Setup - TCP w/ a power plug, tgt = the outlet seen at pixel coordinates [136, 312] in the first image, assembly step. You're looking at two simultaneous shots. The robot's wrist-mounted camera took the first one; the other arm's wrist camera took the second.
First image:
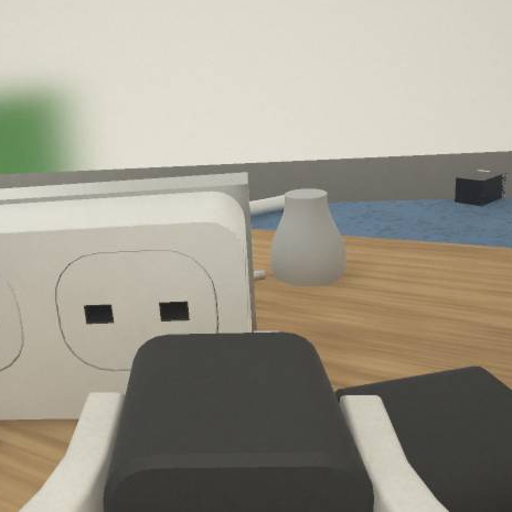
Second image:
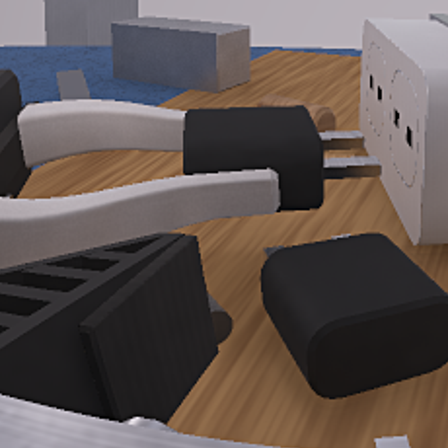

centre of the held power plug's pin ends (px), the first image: (222, 338)
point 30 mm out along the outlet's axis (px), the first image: (111, 370)
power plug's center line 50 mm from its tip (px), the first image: (235, 484)
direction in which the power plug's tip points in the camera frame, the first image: [0.02, -0.26, 0.97]
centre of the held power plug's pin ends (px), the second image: (370, 152)
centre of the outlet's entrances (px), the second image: (402, 127)
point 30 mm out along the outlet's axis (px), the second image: (318, 128)
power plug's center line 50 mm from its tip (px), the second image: (212, 159)
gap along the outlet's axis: 15.7 mm
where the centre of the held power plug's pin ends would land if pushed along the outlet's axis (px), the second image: (418, 150)
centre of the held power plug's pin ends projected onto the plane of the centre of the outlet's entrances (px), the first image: (224, 310)

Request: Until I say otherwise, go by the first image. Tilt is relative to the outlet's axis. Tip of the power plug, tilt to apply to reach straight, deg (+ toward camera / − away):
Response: 2°

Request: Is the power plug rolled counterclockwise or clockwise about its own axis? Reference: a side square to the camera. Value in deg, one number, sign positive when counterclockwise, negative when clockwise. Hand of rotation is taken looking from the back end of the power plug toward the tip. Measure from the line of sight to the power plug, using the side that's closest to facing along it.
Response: -3

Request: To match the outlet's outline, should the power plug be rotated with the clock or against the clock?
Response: against

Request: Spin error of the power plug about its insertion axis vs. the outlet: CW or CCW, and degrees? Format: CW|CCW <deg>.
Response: CW 3

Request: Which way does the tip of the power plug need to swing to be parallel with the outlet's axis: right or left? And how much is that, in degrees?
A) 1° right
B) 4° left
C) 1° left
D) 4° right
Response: D

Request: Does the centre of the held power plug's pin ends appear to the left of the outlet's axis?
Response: no

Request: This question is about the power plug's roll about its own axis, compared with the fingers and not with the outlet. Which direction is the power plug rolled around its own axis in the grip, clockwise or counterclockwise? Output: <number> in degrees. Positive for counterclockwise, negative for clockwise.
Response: 0

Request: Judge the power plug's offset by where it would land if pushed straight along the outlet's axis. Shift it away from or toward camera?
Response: Away

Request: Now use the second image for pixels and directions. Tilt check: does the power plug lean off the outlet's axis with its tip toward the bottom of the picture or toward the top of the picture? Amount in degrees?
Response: up, 1°
